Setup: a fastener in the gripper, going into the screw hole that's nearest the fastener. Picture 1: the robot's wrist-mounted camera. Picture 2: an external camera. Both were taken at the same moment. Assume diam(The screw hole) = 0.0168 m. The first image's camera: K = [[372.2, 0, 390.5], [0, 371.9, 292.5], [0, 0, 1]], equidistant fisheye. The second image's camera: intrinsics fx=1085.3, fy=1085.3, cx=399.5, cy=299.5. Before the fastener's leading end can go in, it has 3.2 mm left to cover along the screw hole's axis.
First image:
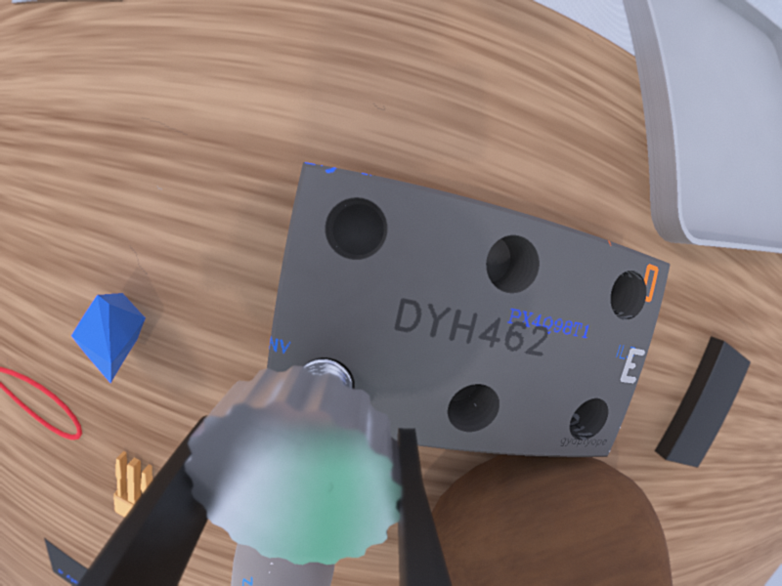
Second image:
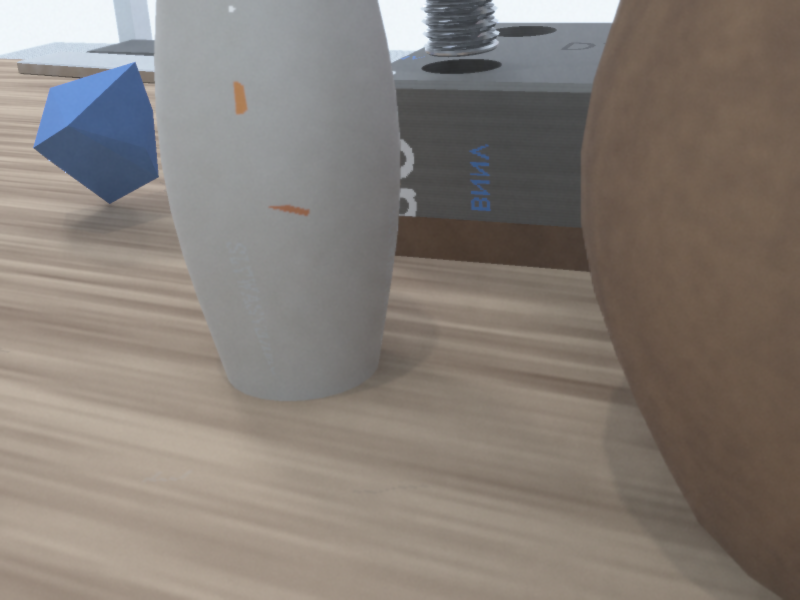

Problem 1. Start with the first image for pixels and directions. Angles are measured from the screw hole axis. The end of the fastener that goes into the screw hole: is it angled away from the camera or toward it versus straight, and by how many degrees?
Toward the camera, 2°
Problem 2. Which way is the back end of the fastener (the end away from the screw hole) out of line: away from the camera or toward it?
Away from the camera
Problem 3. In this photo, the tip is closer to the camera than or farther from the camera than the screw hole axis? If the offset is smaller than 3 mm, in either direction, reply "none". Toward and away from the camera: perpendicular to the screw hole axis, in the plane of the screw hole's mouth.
none
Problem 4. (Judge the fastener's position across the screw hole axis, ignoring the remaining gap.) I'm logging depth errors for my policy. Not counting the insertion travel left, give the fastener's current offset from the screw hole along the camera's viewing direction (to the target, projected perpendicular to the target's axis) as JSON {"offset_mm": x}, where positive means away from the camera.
{"offset_mm": -1.4}
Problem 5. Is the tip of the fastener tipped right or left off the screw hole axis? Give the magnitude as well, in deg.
right, 1°
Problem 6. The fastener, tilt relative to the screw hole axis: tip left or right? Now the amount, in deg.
right, 1°
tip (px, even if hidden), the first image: (324, 384)
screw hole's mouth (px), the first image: (326, 384)
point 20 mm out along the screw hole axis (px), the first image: (317, 416)
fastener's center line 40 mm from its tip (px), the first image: (296, 472)
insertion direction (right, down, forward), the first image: [-0.06, -0.16, 0.99]
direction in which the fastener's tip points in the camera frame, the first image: [-0.03, -0.19, 0.98]
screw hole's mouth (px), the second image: (461, 66)
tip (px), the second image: (462, 49)
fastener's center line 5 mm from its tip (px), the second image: (460, 25)
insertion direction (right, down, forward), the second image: [0.06, 0.92, 0.38]
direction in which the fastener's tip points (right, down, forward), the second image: [0.10, 0.91, 0.40]
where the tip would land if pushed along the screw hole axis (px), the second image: (462, 64)
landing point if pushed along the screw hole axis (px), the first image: (325, 380)
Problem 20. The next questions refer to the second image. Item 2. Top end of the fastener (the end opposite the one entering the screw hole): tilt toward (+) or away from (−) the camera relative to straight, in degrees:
2°
